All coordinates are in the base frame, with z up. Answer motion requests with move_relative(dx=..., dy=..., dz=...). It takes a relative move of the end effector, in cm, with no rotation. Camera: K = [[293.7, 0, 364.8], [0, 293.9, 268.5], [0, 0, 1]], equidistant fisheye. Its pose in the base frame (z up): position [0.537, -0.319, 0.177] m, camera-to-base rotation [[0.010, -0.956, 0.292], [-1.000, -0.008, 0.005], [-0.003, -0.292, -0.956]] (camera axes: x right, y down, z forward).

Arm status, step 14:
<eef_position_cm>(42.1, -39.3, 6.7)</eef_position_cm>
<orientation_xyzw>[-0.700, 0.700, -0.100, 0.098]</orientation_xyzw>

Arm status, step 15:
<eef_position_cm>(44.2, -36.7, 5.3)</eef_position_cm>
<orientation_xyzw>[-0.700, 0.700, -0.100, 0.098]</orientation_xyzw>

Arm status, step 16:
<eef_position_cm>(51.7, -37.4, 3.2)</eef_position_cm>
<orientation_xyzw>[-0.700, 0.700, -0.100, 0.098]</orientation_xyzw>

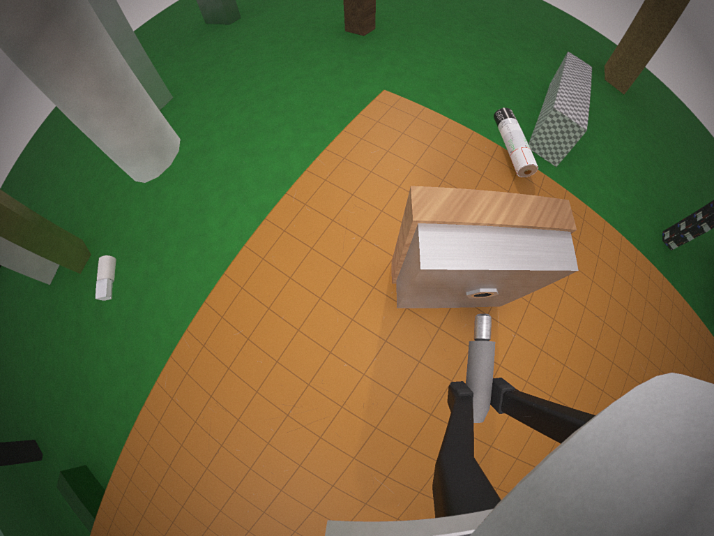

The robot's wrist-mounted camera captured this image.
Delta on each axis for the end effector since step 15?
(7.5, -0.7, -2.1)

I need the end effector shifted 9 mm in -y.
move_relative(dx=0.0, dy=-0.9, dz=0.0)
